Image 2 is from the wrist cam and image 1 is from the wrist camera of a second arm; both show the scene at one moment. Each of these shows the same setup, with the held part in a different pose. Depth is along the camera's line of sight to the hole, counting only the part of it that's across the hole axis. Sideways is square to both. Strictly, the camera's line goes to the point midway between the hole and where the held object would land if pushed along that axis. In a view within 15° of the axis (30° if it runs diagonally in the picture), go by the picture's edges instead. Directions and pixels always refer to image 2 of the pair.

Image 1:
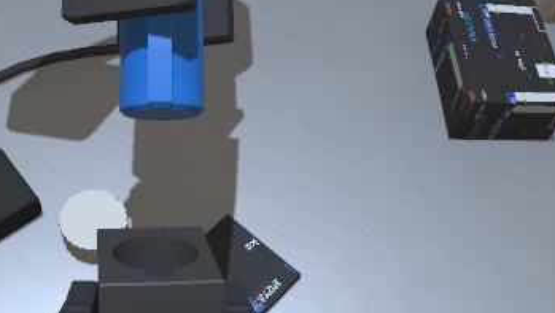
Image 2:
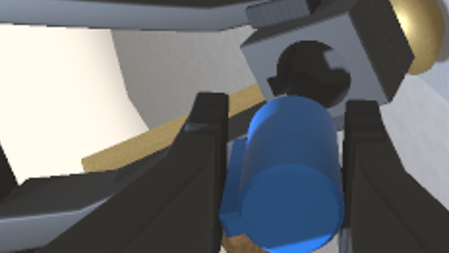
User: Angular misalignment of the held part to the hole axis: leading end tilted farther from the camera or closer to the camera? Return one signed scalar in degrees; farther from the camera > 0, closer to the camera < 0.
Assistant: +17

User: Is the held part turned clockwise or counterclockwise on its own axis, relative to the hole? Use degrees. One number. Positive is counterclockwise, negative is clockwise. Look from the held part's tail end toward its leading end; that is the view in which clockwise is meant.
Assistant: -8

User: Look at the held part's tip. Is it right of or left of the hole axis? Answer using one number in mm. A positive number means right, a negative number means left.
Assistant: +3.6

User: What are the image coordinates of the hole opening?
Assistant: [313, 75]

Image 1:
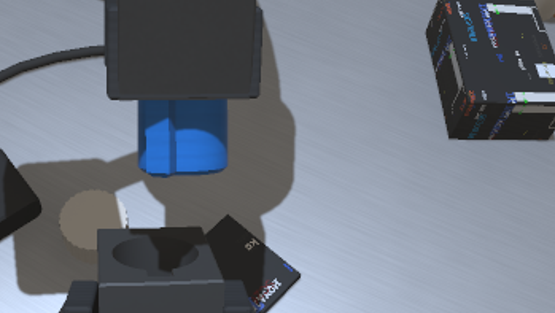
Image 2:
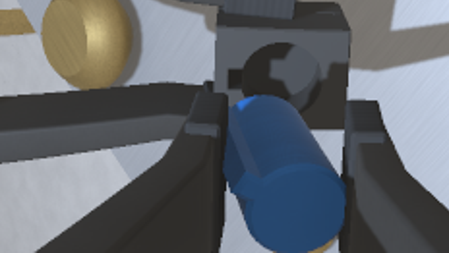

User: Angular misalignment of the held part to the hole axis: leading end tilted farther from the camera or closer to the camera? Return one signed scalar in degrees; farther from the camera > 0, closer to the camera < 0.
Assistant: -1

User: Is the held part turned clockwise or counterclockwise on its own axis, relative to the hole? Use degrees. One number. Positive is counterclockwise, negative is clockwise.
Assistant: -30

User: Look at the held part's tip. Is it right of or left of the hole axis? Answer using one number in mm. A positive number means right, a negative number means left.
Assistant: -4.8

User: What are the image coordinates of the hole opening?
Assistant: [281, 80]
